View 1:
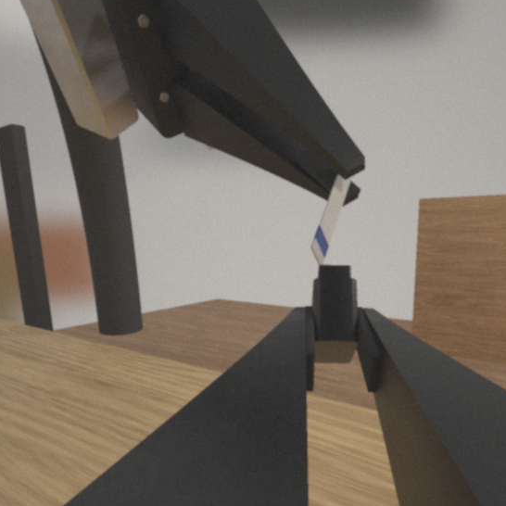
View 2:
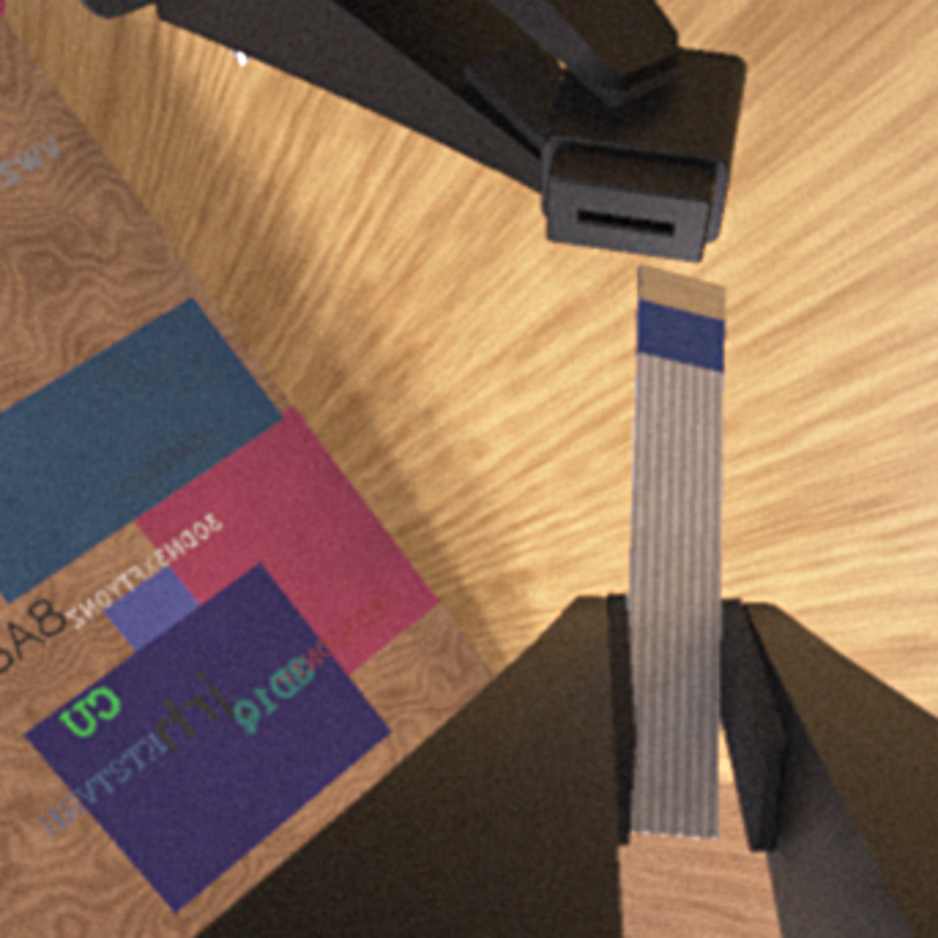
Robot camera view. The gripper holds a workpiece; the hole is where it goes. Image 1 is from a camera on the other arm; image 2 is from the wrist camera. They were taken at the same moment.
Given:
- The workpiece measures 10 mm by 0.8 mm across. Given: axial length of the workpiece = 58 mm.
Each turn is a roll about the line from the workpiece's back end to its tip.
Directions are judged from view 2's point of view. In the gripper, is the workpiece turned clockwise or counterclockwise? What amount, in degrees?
Clockwise, 23 deg
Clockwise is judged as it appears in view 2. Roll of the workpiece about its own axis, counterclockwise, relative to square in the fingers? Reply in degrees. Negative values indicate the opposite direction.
-23
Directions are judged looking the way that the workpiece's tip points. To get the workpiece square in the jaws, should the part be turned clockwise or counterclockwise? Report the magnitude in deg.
Counterclockwise, 23 deg
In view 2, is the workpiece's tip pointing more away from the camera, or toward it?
Away
